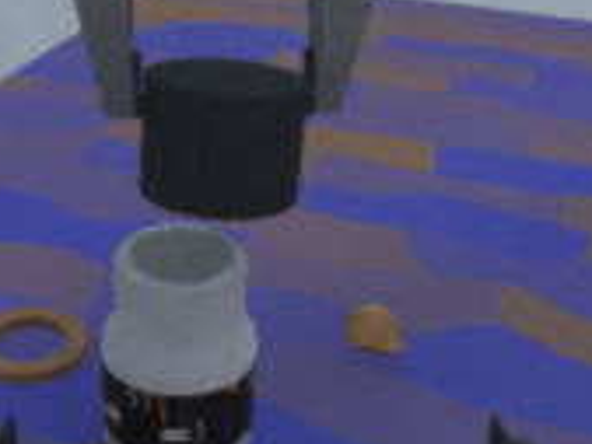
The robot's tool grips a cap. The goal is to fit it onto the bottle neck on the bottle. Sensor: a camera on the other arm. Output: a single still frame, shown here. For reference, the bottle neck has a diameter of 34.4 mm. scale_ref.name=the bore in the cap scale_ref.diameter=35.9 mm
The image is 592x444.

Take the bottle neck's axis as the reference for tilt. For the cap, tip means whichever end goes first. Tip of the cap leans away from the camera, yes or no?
No
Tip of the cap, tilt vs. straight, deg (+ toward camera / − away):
7°
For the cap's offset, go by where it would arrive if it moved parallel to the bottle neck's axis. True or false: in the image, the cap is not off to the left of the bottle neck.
True
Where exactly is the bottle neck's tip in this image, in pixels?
(180, 253)
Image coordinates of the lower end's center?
(218, 192)
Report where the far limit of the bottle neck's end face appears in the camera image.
(182, 223)
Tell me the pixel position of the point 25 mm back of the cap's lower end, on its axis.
(225, 95)
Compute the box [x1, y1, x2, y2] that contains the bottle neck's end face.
[117, 223, 244, 287]
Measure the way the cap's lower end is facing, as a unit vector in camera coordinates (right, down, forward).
[-0.08, 0.93, 0.36]
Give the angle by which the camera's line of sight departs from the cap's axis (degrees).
70°
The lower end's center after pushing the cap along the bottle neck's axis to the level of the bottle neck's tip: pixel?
(216, 256)
